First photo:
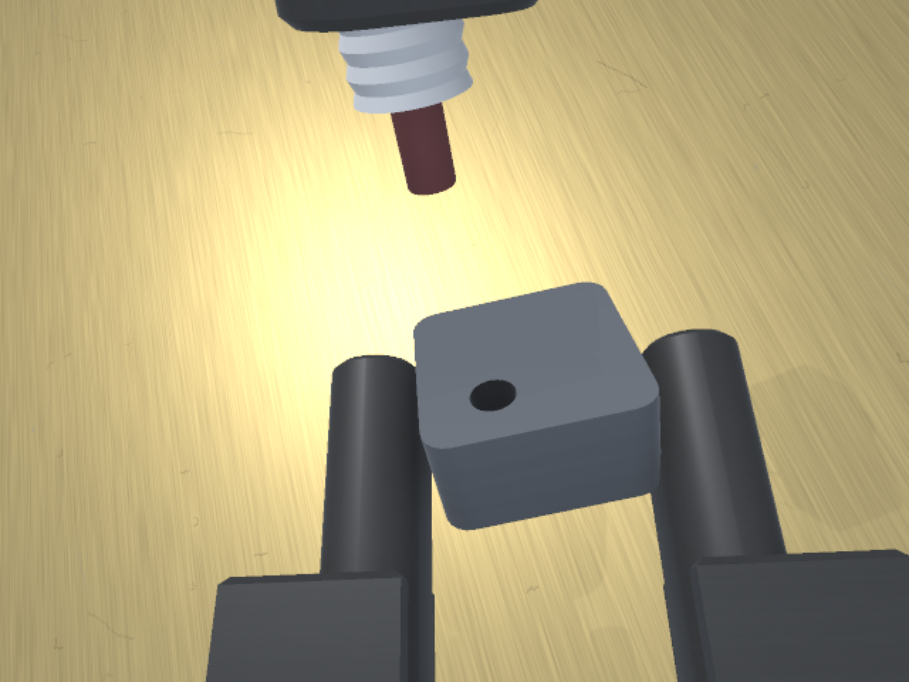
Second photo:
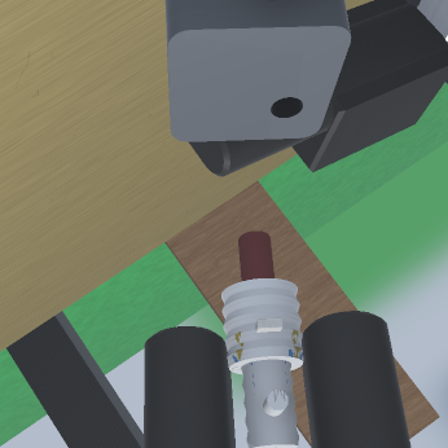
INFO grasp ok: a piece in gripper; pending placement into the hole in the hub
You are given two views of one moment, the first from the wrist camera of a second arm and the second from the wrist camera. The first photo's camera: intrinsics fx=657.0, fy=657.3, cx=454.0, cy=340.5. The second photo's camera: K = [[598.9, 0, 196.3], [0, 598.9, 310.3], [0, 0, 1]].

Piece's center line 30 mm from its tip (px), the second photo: x=269, y=398
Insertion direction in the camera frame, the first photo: [0.20, 0.80, 0.57]
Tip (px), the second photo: x=254, y=238
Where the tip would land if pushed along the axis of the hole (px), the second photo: x=242, y=115
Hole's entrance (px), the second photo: x=286, y=107
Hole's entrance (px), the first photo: x=492, y=395
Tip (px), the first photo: x=432, y=185
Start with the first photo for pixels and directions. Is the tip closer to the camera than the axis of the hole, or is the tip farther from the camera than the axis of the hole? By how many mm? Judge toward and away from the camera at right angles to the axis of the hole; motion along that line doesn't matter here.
Farther, 8.6 mm
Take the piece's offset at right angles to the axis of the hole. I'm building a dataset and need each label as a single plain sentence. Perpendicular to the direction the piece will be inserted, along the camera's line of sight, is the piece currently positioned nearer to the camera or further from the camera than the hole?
It is positioned further from the camera.
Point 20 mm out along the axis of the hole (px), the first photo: x=464, y=265
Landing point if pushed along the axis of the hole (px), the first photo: x=473, y=360
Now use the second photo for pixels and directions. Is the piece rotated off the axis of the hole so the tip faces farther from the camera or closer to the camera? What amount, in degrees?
Farther, 1 degree
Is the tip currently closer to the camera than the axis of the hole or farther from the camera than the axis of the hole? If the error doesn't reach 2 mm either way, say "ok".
ok
